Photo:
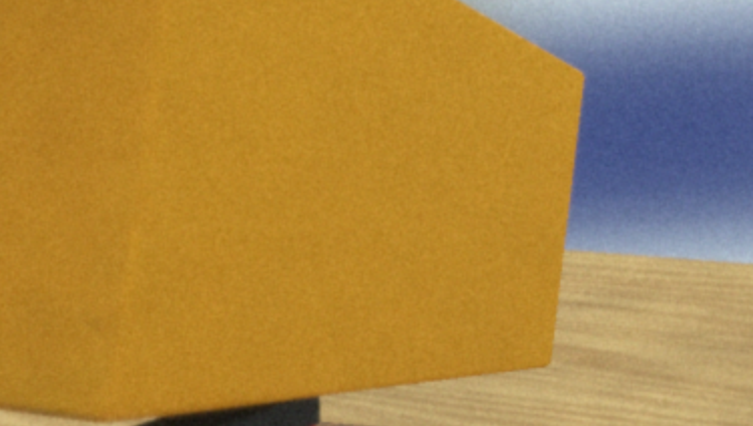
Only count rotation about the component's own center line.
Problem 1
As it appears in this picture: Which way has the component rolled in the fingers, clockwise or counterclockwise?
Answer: clockwise
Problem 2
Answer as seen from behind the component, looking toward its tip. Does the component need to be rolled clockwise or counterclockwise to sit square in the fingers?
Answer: counterclockwise
